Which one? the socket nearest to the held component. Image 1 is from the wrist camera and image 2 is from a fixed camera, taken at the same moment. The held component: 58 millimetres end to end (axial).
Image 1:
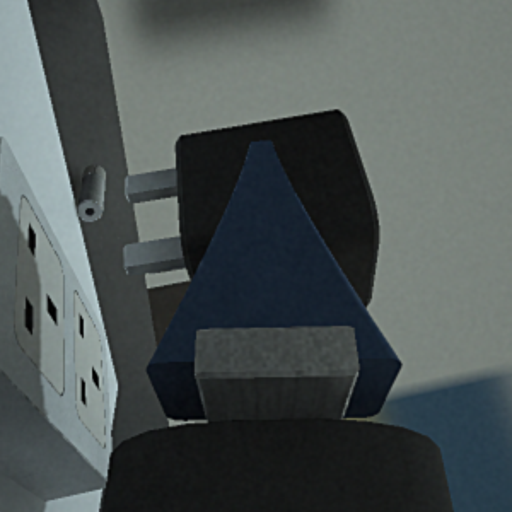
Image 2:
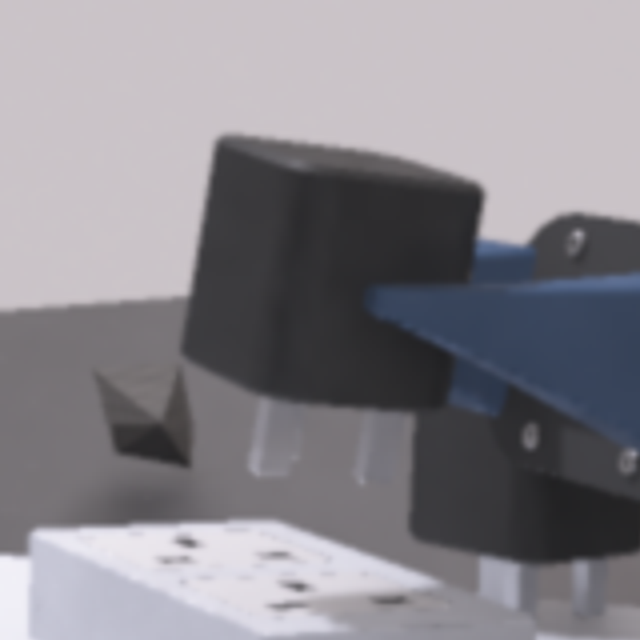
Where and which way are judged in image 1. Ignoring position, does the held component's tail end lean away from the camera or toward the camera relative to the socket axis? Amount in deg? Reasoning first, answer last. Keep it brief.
Tip at [136, 245]
50 mm back along its center line: [326, 214]
If it were straight, that would be at [321, 211]
The difference has a component of 5.9 px toward the camera
At about 0.94 px/mm, that's 5.9 / 0.94 = 6.3 mm
Its tail end leans asin(6.3 / 50) = 7° that way, so its tip points away from the camera
So: toward, 7 deg

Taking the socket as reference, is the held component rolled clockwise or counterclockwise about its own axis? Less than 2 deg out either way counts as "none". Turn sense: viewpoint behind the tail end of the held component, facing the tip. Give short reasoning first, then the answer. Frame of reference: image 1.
Across its tip, its midline runs from [136, 292] to [137, 203]
Matched to the socket, that would run from [136, 292] to [137, 203]
So it's rolled about 0°
So: none

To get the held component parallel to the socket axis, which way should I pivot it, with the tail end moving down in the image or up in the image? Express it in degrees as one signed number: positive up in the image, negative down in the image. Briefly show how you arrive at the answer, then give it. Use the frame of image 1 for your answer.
Tip at [136, 245]
50 mm back along its center line: [326, 214]
If it were straight, that would be at [321, 211]
The difference has a component of 4.9 px down in the image
At about 3.79 px/mm, that's 4.9 / 3.79 = 1.3 mm
Its tail end leans asin(1.3 / 50) = 1° that way, so its tip points up in the image
So: 1

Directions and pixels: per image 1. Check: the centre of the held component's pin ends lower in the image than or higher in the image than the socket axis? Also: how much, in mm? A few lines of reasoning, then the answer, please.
Tip at [136, 245], socket at [43, 296]
Gap along the axis ≈ 25.3 mm
Pushed straight in, it lands at [38, 263]
Its miss has a component of 32.9 px up in the image
Scale that way ≈ 3.91 px/mm
Offset = 32.9 / 3.91 = 8.4 mm
So: higher, 8.4 mm
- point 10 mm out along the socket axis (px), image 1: [82, 288]
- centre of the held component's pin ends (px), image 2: [297, 464]
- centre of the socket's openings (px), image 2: [315, 593]
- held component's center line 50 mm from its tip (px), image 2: [343, 199]
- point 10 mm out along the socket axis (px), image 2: [318, 541]
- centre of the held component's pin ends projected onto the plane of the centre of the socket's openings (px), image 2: [291, 599]
